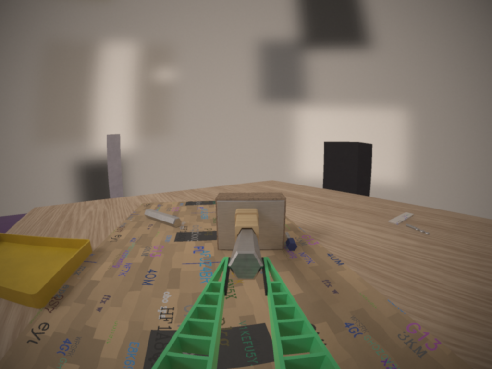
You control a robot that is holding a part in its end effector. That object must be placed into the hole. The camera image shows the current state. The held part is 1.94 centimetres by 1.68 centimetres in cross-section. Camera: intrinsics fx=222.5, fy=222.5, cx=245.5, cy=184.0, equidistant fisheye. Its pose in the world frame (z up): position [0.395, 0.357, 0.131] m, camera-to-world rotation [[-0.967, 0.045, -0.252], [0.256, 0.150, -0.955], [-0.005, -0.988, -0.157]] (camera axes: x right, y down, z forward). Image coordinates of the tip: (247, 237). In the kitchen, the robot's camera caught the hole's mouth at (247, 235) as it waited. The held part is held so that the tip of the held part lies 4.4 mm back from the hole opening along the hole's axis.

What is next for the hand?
Tilt the part's back end 13° further from the camera, pivoting on its tip. Then guide it straight in.
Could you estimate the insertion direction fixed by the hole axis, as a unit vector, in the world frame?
[-0.26, -0.97, 0.00]
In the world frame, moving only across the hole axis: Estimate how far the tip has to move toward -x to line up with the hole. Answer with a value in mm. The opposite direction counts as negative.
0.0
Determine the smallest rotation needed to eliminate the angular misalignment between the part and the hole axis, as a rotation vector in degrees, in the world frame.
[-13, 3, 1]
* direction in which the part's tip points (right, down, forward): [0.01, 0.07, 1.00]
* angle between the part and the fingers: 16°
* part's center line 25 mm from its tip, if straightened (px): (247, 248)
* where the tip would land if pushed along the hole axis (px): (247, 235)
